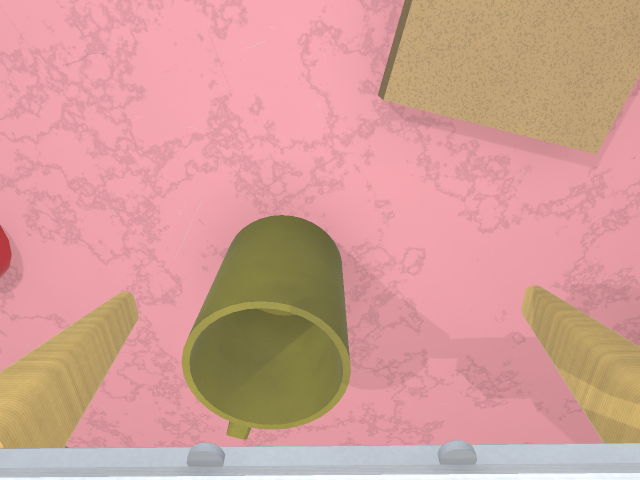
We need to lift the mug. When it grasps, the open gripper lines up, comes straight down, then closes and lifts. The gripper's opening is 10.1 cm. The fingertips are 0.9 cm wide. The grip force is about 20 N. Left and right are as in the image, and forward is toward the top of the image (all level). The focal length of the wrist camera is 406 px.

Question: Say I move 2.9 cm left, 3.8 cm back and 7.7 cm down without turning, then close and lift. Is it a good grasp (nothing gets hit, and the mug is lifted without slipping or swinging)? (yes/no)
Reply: no

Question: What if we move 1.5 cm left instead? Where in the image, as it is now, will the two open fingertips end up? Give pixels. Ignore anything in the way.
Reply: (78, 304) and (464, 298)

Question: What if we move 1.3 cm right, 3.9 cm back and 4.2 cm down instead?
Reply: (231, 323) and (486, 320)
